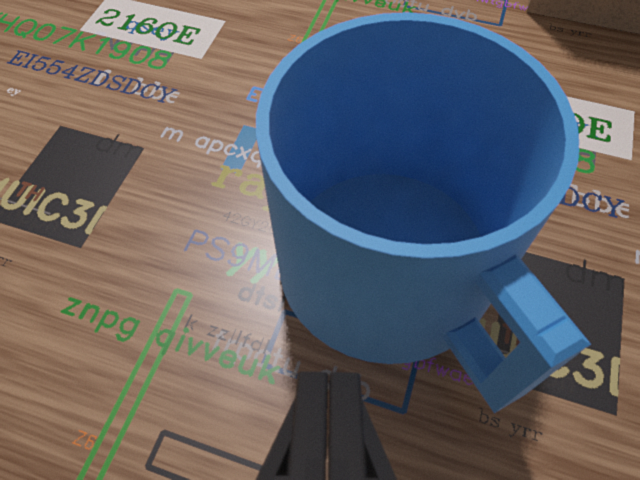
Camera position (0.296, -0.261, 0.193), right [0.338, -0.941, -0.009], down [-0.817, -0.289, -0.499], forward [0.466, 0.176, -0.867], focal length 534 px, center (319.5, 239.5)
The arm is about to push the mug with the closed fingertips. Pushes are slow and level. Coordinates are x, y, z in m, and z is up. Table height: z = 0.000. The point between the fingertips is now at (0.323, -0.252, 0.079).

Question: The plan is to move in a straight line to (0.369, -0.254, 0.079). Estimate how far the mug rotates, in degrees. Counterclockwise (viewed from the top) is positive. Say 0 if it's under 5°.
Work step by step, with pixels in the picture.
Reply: The push goes from (328, 391) to (396, 222).
In the picture, it goes mostly up.
The center of mass is at (403, 225). Projected to the push's height, it's at (424, 142).
The push's line passes through the center of mass.
Pushing up, through the center of mass, slides it with almost no turn.
Answer: 0

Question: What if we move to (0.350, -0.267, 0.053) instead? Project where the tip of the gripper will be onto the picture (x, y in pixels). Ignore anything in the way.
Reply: (410, 339)

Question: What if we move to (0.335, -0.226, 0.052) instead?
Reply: (253, 343)

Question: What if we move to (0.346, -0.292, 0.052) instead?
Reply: (500, 384)

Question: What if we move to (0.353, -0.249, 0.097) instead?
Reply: (360, 230)

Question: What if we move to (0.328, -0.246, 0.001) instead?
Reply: (313, 429)

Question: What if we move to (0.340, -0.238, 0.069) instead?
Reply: (296, 316)

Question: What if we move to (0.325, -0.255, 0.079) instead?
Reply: (345, 389)
